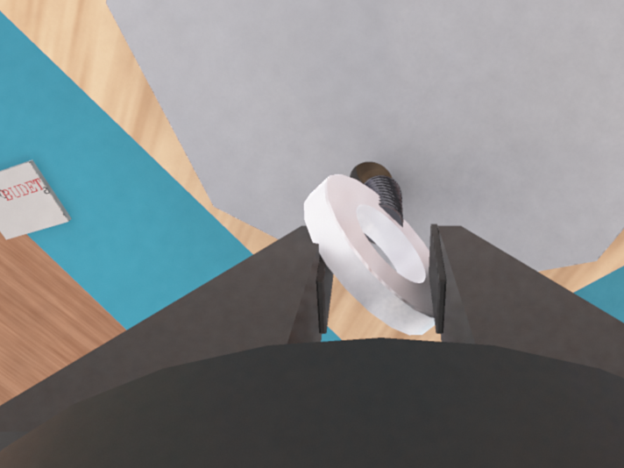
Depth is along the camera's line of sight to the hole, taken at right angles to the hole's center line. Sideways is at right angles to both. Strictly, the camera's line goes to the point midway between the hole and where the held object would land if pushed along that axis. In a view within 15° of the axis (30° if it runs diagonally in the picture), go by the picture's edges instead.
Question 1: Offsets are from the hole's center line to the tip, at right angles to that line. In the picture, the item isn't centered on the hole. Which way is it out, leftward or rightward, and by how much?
Rightward, 2.6 mm
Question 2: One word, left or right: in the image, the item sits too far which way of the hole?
right
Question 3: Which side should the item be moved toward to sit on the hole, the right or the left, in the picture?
left
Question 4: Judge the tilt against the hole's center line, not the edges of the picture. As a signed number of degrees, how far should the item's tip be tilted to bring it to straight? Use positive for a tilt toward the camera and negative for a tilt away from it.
+8°
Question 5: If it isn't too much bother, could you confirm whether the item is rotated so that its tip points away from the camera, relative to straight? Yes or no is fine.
Yes
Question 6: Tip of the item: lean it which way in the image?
Right
